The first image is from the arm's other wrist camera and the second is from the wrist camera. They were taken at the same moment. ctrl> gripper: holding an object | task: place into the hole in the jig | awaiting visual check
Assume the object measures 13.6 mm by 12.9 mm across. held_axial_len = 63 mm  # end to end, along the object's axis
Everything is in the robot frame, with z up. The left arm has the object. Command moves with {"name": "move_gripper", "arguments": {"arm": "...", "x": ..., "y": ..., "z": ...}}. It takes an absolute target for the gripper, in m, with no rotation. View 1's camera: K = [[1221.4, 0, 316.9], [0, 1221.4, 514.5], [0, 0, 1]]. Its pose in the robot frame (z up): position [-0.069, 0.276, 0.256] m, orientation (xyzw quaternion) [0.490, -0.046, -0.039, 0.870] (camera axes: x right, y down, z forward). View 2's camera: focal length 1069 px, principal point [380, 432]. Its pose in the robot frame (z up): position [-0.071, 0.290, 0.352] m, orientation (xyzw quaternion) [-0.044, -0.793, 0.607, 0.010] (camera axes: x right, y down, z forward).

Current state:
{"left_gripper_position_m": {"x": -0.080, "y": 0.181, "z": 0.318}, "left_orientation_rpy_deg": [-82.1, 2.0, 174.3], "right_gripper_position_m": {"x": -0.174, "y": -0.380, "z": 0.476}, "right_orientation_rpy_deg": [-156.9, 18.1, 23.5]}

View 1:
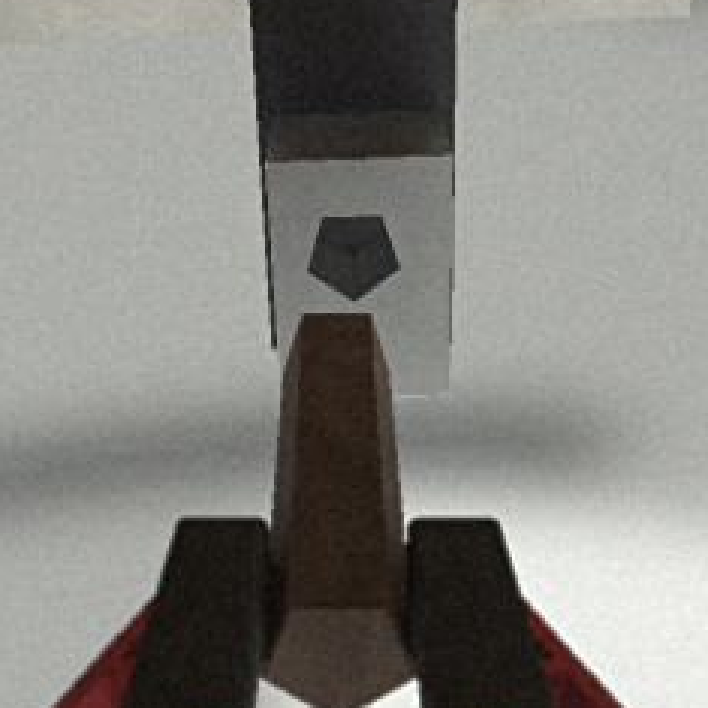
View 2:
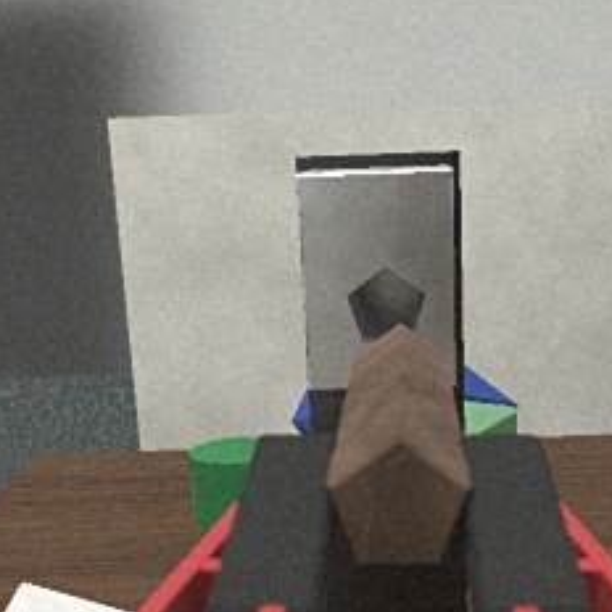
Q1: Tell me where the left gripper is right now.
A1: {"x": -0.080, "y": 0.181, "z": 0.318}

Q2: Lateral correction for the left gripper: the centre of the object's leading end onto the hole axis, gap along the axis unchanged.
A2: {"name": "move_gripper", "arguments": {"arm": "left", "x": -0.077, "y": 0.181, "z": 0.321}}
